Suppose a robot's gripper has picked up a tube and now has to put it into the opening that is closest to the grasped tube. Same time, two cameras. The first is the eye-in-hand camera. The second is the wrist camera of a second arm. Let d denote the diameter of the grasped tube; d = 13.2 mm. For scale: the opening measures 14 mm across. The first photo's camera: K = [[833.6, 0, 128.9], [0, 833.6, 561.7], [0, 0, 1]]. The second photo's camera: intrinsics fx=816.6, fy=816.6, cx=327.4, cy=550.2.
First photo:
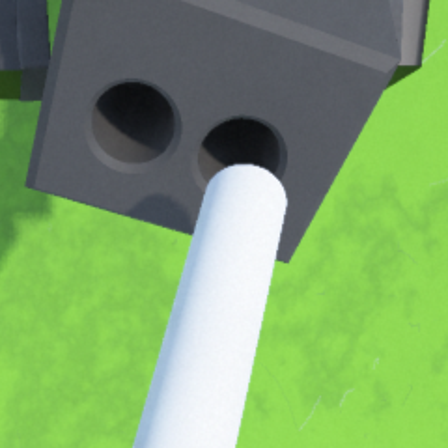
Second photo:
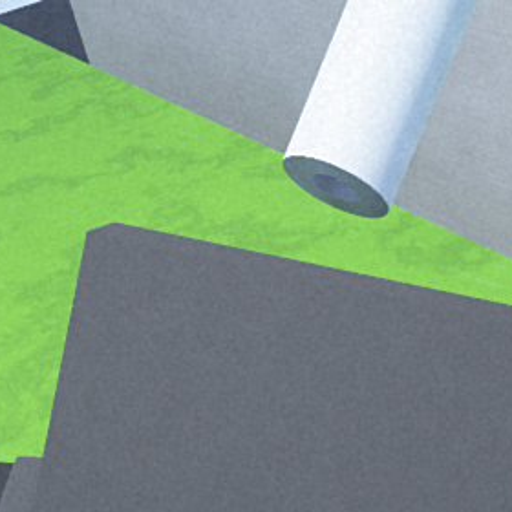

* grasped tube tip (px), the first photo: [245, 201]
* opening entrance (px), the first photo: [238, 162]
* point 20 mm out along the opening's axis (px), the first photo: [239, 238]
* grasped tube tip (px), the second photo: [335, 188]
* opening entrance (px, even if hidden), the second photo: [315, 301]
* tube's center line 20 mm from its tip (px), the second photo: [405, 19]
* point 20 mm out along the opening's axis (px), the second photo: [357, 125]
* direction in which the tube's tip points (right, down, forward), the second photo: [-0.39, 0.92, 0.07]
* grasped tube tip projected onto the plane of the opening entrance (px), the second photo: [310, 298]
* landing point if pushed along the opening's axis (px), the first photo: [244, 155]

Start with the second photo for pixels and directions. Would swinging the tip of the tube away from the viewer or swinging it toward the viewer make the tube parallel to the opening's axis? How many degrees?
away, 2.8°

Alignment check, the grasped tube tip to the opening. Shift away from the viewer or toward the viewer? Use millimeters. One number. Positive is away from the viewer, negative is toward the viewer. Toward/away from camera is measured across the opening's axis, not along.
1.2

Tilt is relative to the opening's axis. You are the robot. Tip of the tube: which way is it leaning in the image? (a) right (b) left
b

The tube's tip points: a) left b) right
a
